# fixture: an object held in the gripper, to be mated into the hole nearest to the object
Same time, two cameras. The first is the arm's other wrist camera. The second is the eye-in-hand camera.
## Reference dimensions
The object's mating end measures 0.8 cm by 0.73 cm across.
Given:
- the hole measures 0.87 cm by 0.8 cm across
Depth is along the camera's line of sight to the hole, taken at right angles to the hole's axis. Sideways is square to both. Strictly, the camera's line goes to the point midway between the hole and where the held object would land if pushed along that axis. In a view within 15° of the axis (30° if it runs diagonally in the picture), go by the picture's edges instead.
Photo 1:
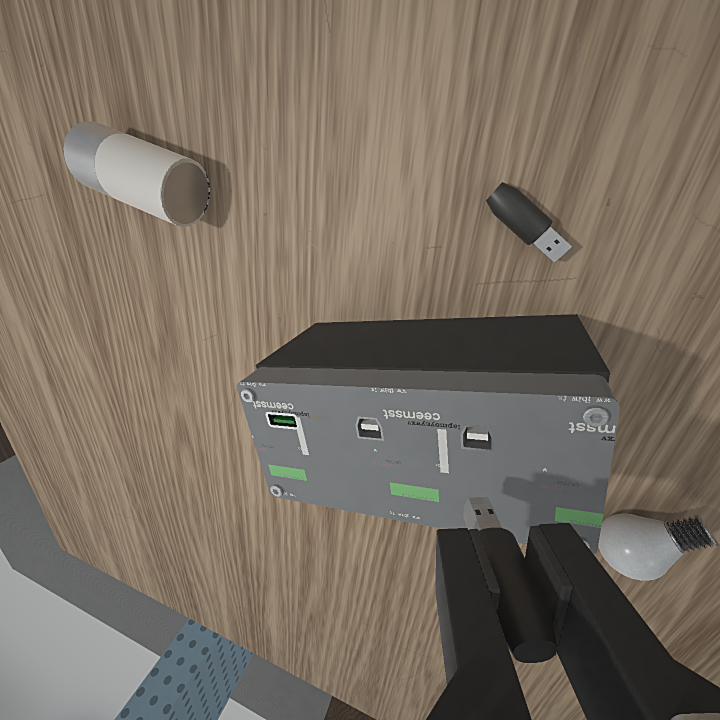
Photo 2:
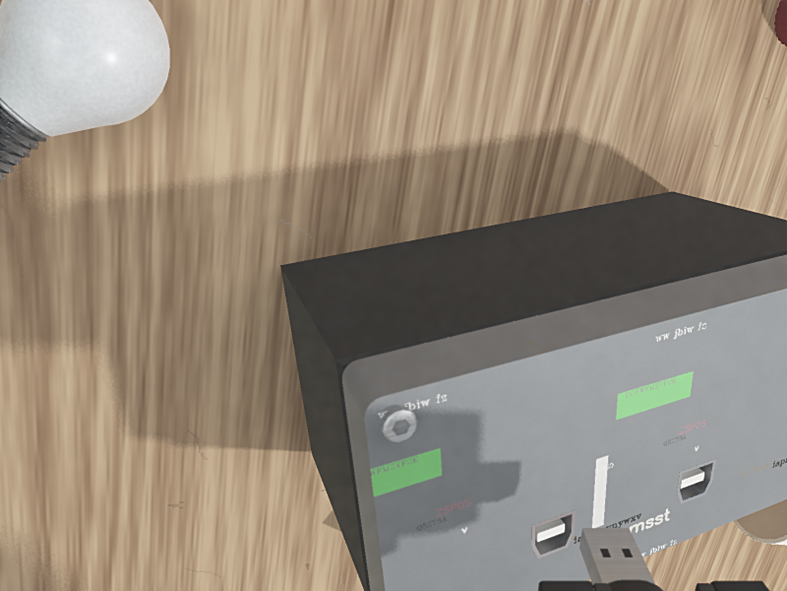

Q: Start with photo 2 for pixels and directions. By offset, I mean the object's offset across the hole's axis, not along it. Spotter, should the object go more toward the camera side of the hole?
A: No
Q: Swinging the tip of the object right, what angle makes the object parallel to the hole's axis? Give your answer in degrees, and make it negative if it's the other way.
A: -17
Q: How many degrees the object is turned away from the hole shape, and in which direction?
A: 4° clockwise
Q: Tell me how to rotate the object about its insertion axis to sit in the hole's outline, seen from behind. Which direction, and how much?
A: Counterclockwise, 4 degrees
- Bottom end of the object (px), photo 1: (477, 506)
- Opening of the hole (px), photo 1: (477, 438)
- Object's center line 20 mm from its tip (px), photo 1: (502, 569)
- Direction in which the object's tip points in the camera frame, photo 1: [0.00, -0.39, 0.92]
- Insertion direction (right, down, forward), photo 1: [0.35, -0.41, 0.84]
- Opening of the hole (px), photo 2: (553, 535)
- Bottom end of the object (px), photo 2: (602, 543)
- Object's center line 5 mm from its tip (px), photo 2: (611, 566)
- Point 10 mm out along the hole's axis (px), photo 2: (583, 571)
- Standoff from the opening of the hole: 15.8 mm
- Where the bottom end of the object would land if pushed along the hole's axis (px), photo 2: (551, 487)
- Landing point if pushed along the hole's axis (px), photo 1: (480, 470)
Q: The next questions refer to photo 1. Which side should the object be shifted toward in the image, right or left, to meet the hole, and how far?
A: Left, 2.0 mm
